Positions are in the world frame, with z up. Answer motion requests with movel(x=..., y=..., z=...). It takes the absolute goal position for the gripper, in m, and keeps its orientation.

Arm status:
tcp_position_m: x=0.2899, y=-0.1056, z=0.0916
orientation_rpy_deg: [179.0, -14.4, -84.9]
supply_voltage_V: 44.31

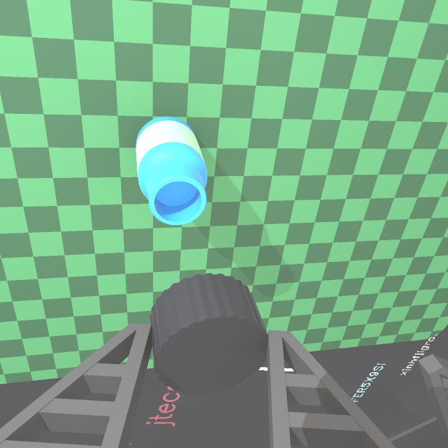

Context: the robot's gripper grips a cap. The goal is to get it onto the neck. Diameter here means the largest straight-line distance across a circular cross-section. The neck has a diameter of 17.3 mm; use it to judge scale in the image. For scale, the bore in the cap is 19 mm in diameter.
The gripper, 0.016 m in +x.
movel(x=0.3059, y=-0.1056, z=0.0916)
